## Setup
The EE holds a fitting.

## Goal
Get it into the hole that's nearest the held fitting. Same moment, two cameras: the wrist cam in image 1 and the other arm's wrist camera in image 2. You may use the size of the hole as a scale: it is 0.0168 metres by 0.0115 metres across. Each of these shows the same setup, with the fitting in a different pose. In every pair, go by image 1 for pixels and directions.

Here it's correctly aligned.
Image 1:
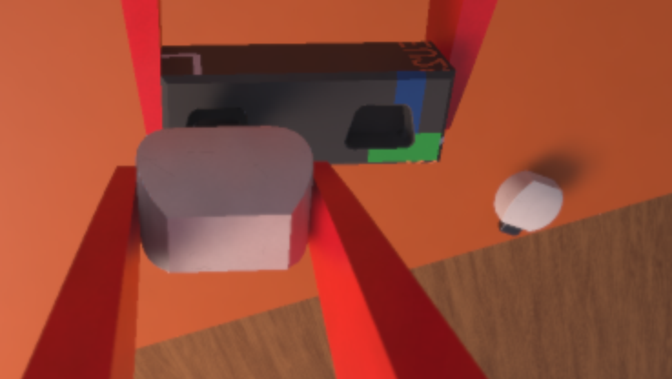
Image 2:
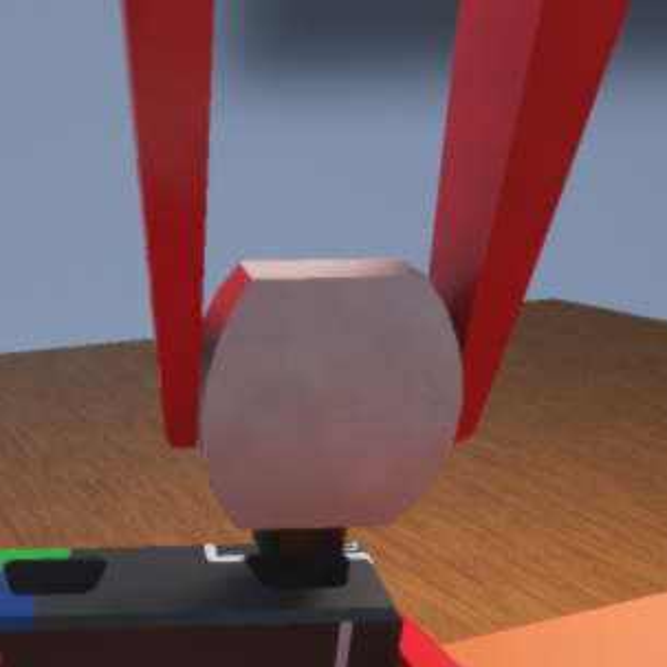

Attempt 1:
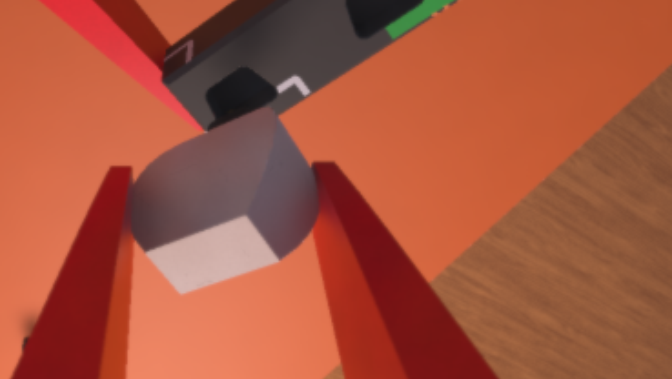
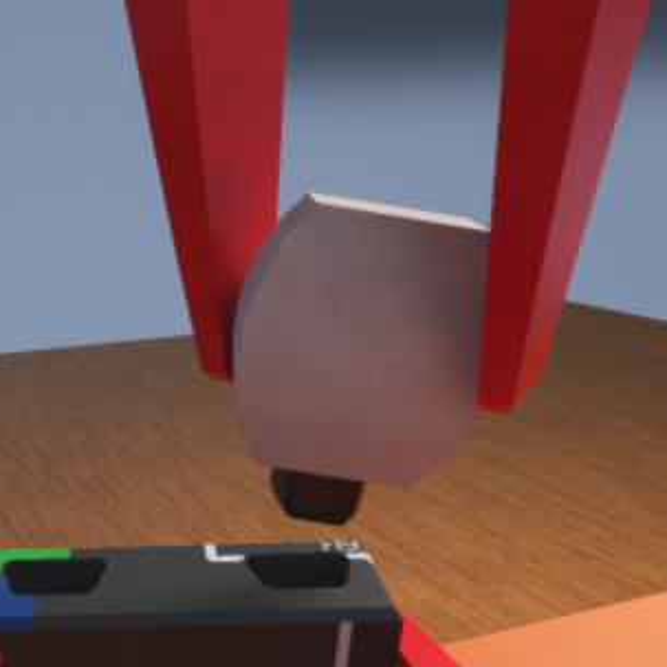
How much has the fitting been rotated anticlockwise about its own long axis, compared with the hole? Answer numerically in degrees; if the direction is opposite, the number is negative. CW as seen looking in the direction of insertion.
-5.7
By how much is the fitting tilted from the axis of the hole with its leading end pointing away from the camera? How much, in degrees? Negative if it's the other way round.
-4.8
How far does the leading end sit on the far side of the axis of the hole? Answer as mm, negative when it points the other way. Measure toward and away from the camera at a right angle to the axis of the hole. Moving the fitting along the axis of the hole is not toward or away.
3.1
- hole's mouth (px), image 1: (238, 95)
